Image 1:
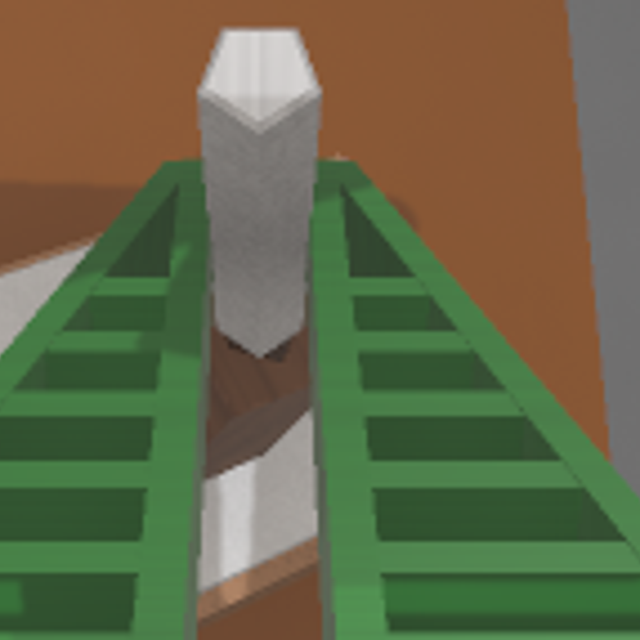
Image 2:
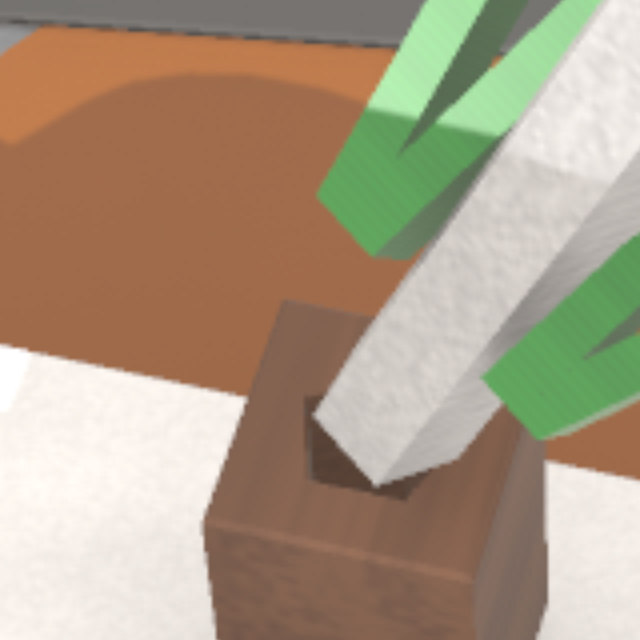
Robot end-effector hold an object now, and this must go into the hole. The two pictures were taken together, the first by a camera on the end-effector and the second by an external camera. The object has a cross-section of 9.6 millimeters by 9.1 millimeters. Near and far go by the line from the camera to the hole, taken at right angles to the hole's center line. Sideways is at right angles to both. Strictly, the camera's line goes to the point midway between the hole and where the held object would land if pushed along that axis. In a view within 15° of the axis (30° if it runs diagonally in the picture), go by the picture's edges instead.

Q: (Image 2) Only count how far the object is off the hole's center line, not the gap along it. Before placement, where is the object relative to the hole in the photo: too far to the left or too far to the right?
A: It's too far to the right.
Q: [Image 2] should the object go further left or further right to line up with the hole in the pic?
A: further left
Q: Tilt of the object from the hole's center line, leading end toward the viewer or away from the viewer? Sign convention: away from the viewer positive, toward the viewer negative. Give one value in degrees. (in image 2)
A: 11
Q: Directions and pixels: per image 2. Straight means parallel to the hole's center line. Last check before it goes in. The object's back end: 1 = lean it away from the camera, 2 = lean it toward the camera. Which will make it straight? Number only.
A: 1
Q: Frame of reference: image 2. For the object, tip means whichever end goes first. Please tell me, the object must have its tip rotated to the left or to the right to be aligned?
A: To the right.
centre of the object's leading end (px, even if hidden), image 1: (259, 316)
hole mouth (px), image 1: (259, 320)
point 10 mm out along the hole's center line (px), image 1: (292, 282)
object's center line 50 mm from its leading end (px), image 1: (259, 116)
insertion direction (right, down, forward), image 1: [-0.35, 0.45, 0.82]
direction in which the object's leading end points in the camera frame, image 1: [0.00, 0.36, 0.93]
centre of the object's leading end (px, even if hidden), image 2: (386, 419)
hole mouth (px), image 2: (375, 433)
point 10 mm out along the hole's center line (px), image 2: (369, 340)
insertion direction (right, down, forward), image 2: [0.09, 0.60, 0.80]
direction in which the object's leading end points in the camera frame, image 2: [-0.25, 0.43, 0.87]
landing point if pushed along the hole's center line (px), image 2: (387, 435)
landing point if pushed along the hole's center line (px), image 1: (254, 323)
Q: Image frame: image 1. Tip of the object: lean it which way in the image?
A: Left
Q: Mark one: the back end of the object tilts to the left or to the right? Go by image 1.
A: left
